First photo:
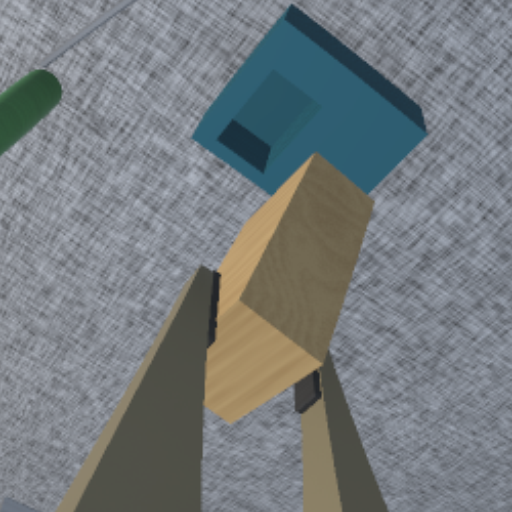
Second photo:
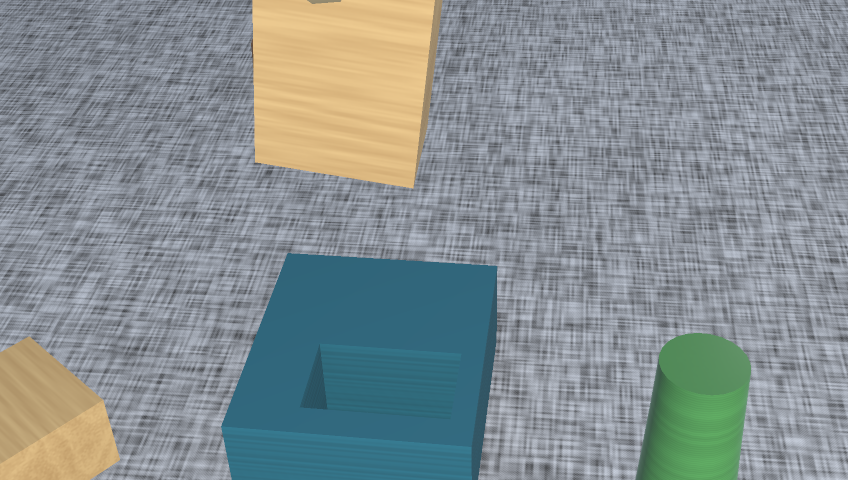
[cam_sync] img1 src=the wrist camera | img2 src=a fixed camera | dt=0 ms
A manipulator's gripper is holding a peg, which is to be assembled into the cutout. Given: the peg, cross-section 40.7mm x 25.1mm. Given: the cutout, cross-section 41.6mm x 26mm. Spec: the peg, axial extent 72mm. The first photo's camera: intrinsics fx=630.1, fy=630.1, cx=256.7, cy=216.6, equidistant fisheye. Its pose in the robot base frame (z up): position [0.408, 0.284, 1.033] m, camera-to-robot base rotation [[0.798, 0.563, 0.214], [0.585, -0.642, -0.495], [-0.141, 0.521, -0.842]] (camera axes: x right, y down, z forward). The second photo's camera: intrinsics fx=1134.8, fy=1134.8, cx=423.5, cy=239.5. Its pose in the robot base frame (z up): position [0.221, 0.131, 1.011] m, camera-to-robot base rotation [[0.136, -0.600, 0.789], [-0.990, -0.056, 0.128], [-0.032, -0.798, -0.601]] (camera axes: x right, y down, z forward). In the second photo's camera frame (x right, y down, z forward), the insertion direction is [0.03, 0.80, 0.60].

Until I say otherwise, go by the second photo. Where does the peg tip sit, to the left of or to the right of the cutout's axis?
left
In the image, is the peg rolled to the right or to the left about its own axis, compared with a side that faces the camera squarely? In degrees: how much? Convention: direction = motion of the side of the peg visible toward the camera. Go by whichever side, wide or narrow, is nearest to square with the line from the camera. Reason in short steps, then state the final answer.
Across its tip, its midline runs from [266, 131] to [420, 157]
Square to the camera, that would run from [264, 139] to [421, 149]
So it's rolled about 9° to the left
Answer: 9 degrees left
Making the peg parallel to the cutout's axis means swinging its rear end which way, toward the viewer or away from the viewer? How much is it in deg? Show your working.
If it were straight, the peg would be seen about 58° from end-on
It's seen about 50° from end-on
Its rear end leans 58 - 50 = 8° toward the viewer, so its tip points away from the viewer
Answer: 8 degrees away
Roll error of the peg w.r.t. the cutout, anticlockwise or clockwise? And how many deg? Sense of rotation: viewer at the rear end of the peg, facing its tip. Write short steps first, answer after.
Across its tip, its midline runs from [266, 131] to [420, 157]
Matched to the cutout, that would run from [266, 131] to [420, 157]
So it's rolled about 0°
Answer: 0 degrees
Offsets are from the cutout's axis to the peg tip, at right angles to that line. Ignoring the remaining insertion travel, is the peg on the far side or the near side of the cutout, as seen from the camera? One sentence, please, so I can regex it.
It is on the far side.
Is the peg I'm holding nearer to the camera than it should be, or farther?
It's farther than it should be.
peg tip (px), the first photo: [307, 213]
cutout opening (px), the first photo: [268, 123]
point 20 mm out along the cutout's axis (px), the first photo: [261, 143]
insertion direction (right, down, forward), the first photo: [0.14, -0.52, 0.84]
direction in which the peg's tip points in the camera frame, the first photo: [0.31, -0.54, 0.78]
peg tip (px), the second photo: [343, 144]
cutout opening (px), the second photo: [382, 379]
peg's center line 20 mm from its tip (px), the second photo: [346, 82]
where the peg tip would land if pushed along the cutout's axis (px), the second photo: [360, 331]
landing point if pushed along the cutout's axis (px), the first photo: [318, 133]
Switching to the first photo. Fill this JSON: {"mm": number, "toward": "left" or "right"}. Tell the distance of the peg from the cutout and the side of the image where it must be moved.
{"mm": 21.7, "toward": "left"}
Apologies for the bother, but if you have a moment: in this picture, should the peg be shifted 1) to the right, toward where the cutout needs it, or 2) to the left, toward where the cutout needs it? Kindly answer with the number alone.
2
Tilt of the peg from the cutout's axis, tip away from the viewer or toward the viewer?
toward
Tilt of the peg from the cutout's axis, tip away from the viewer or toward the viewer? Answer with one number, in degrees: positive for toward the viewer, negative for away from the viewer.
4
